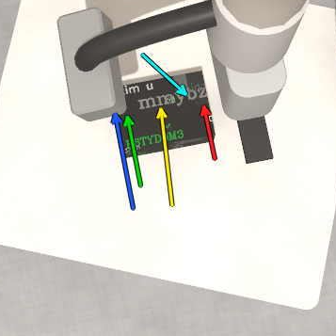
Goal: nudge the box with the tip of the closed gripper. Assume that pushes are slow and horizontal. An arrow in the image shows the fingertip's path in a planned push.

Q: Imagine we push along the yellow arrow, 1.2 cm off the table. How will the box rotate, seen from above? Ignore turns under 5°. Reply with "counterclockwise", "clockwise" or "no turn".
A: no turn
